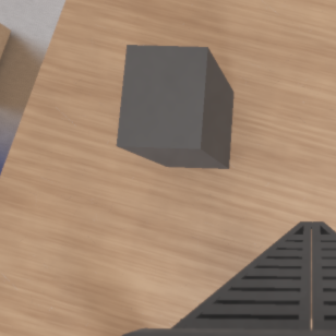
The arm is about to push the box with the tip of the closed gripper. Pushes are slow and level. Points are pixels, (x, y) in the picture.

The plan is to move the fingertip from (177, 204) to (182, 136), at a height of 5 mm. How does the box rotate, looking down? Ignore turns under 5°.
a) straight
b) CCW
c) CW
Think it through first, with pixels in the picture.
In the picture, it goes mostly up.
The center of mass is at (184, 114). Projected to the push's height, it's at (199, 127).
The push's line passes left of the center of mass.
Pushing up, left of the center of mass, turns it clockwise.
Answer: c
